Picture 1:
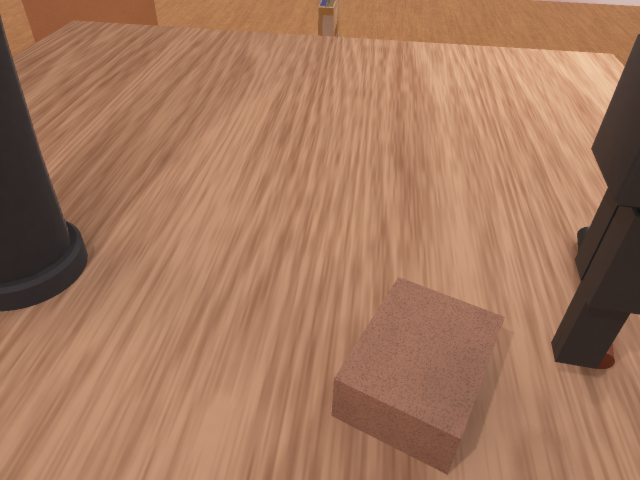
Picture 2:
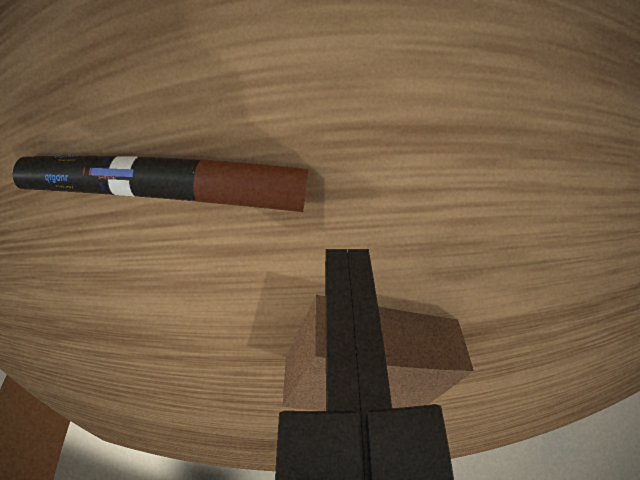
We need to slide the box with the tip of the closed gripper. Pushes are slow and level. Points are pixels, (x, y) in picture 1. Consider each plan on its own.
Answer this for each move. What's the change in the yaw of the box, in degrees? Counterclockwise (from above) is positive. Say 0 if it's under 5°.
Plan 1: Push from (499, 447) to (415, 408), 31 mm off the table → -29
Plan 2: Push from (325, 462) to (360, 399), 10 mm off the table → -8
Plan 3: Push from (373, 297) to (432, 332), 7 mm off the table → -35
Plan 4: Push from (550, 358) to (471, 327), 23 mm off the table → 21
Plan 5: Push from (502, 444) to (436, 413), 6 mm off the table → -16
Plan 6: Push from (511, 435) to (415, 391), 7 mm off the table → -14
